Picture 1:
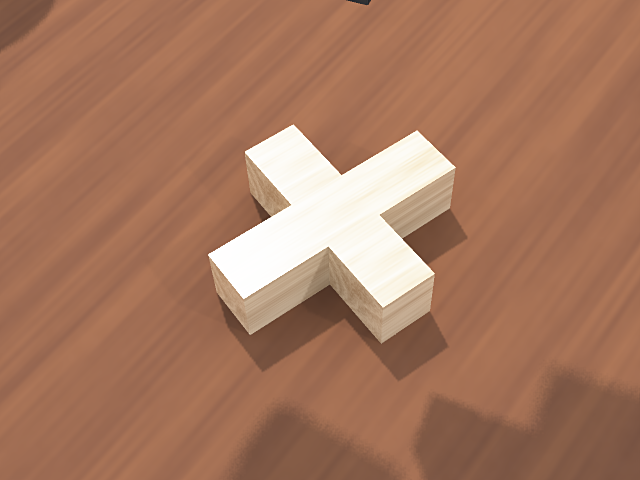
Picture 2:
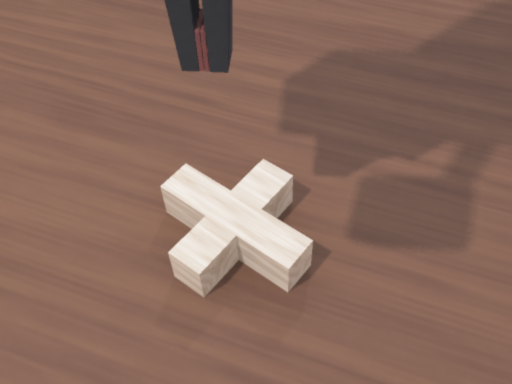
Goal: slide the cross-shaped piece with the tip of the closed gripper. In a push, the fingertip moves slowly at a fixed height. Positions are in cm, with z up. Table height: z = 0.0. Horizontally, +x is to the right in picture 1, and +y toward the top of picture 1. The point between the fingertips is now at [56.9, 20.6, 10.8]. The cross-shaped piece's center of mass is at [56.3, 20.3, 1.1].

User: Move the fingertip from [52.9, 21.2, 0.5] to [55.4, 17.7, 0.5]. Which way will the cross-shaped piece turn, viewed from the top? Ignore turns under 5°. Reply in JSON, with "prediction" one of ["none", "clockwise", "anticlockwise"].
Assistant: {"prediction": "anticlockwise"}
